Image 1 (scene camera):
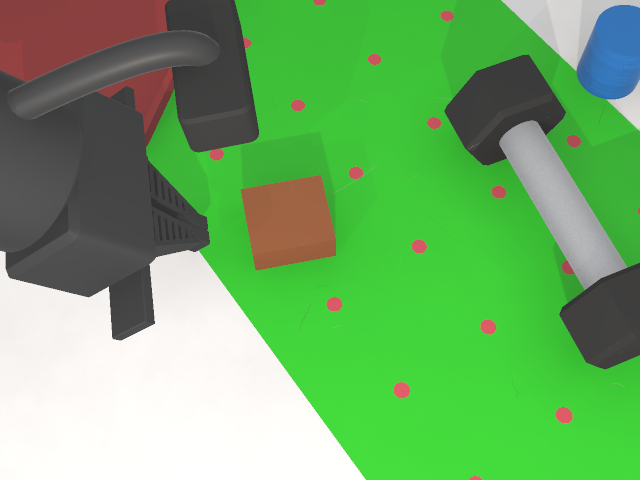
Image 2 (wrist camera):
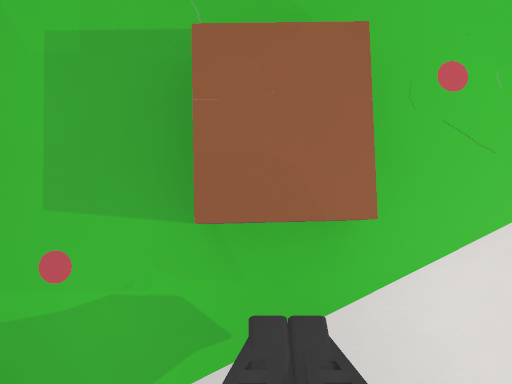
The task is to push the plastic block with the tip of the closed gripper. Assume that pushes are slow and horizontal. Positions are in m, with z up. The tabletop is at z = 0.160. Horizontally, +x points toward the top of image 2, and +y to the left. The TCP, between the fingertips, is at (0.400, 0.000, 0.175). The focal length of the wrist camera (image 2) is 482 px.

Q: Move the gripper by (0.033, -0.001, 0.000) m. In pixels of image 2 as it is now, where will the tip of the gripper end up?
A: (289, 191)

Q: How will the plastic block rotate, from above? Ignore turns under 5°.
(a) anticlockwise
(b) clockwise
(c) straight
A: c

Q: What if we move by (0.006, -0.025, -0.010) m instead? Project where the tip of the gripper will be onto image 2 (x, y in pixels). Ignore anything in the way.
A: (379, 300)

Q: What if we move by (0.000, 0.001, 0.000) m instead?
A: (282, 333)
